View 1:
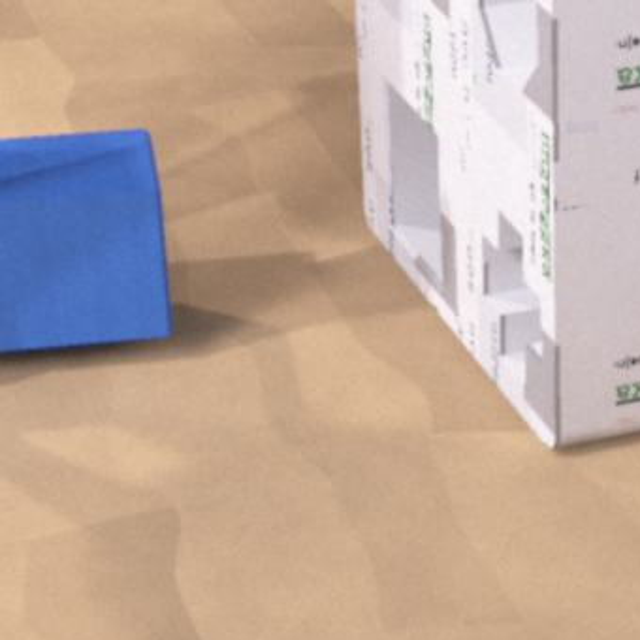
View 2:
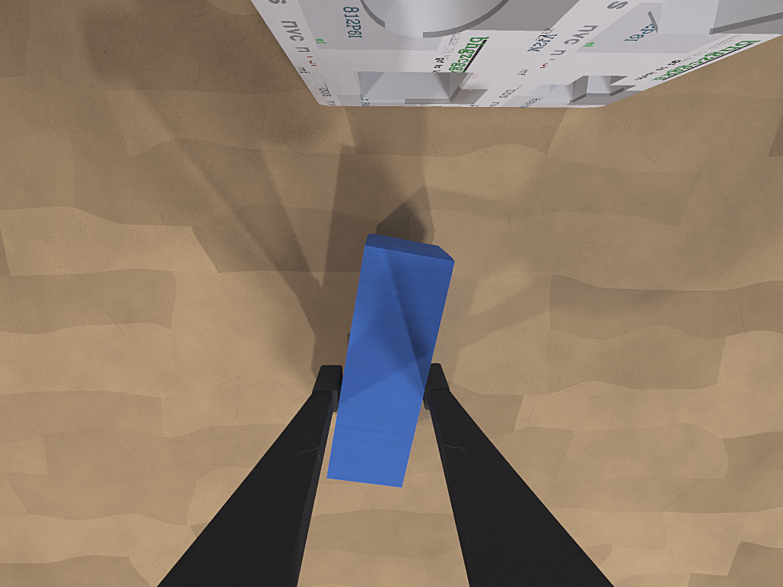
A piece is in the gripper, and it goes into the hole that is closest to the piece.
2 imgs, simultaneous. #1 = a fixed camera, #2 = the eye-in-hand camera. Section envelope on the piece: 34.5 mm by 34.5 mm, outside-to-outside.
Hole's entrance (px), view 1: (412, 182)
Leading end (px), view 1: (161, 230)
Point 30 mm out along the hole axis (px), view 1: (283, 202)
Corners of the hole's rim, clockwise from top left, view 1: (383, 79), (436, 137), (441, 288), (389, 224)
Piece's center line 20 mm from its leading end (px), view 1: (68, 238)
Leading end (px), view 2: (407, 244)
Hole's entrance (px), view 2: (409, 89)
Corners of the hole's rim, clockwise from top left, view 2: (357, 72), (470, 73), (448, 102), (362, 101)
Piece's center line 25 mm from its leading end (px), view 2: (396, 300)
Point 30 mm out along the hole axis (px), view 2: (408, 174)
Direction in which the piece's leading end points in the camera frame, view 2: [0.18, -0.95, -0.26]
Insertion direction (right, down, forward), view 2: [0.00, -0.96, -0.26]
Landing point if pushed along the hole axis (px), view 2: (409, 91)
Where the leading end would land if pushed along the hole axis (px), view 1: (412, 191)
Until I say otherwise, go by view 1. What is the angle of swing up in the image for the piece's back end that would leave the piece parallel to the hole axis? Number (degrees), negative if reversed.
-4
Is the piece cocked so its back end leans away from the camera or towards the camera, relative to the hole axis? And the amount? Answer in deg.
10° away
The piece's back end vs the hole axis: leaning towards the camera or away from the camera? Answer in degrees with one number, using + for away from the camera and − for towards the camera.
10
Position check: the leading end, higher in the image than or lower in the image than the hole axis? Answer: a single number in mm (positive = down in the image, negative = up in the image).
1.9
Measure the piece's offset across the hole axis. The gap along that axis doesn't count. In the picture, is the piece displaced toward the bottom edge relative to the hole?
Yes
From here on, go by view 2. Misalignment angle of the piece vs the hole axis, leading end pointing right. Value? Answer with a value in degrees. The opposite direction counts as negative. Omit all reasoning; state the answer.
11
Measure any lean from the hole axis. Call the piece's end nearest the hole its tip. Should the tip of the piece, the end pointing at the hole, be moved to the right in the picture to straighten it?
No
